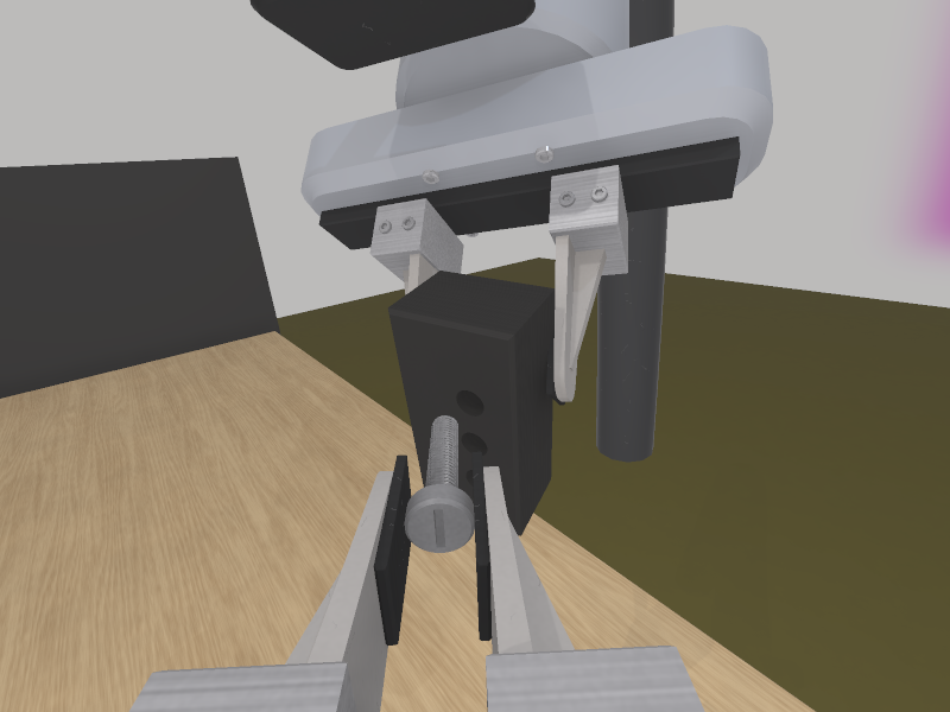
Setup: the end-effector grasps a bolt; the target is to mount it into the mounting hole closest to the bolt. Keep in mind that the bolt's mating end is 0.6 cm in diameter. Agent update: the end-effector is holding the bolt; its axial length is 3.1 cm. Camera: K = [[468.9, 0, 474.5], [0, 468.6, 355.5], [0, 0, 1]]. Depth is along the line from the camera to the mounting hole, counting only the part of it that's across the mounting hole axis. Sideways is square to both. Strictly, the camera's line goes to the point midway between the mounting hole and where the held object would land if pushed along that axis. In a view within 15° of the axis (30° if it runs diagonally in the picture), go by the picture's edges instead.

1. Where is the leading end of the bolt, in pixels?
(445, 426)
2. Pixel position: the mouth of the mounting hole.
(469, 403)
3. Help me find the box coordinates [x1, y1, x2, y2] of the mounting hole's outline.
[456, 390, 483, 416]
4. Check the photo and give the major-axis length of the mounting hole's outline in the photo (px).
32
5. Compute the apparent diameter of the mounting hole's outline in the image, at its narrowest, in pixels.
21
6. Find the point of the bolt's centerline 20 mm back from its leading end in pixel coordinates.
(442, 484)
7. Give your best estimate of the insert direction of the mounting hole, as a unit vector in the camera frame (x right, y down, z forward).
[0.48, -0.51, 0.71]
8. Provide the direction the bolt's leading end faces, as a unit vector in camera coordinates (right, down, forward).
[-0.03, -0.39, 0.92]
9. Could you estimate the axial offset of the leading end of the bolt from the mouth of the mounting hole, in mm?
11
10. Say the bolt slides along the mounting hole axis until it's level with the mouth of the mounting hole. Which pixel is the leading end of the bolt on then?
(468, 398)
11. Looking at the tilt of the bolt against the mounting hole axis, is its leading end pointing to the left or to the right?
Left
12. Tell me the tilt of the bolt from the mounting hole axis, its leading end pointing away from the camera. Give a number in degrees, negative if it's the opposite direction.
+28
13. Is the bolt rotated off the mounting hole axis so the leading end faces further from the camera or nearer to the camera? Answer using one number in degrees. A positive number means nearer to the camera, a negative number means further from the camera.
-28
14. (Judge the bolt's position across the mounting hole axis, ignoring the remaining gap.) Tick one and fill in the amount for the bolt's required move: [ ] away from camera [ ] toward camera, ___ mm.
Away from camera, 1 mm
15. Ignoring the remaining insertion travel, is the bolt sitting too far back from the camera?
No.
